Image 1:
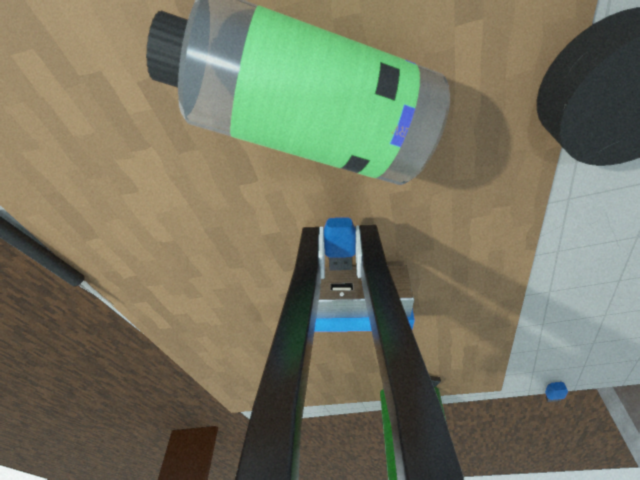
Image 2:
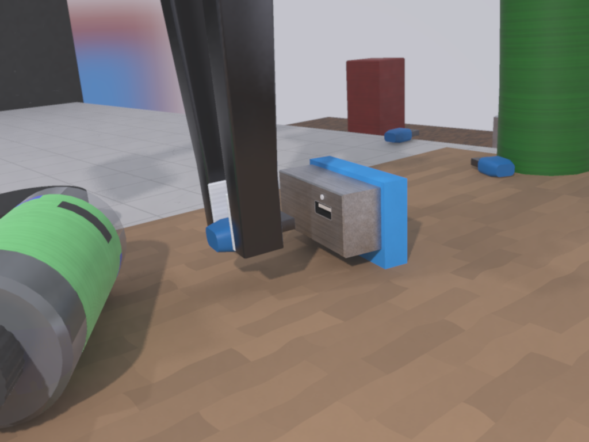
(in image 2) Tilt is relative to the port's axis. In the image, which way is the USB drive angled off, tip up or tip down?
Tip up

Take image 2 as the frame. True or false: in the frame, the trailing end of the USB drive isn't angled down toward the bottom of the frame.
False

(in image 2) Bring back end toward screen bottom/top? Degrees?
Toward screen top, 3°

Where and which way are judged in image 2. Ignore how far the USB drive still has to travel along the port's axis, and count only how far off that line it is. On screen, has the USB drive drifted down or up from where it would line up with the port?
Down

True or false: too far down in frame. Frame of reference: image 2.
True
